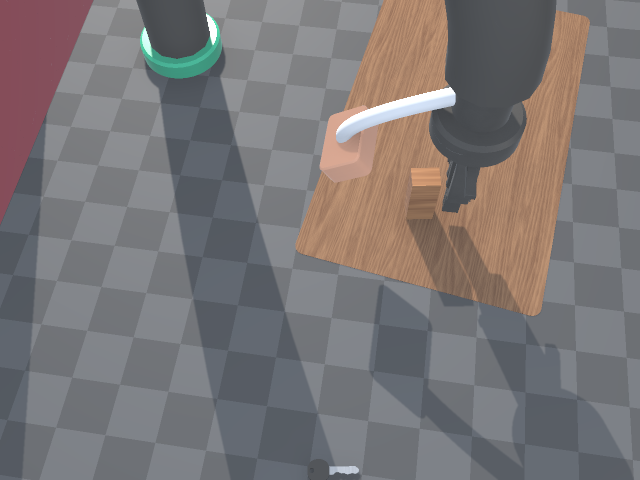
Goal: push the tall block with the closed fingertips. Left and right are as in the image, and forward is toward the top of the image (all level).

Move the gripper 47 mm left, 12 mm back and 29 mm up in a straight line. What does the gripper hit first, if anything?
The tall block
